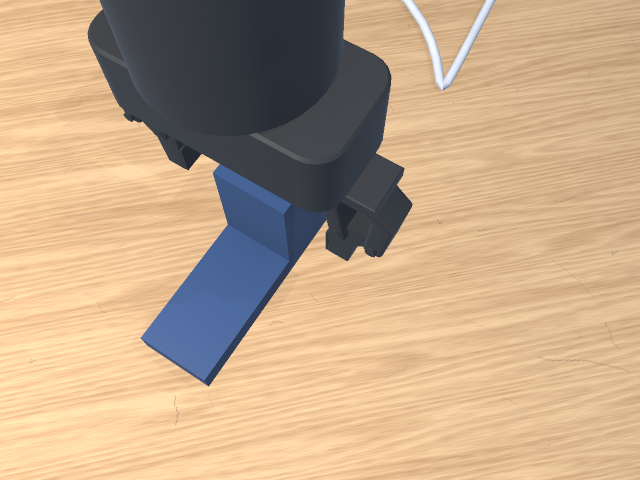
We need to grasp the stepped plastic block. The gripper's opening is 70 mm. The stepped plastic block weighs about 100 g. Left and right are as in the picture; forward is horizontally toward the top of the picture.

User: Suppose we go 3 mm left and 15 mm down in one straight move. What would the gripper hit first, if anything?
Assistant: Nothing
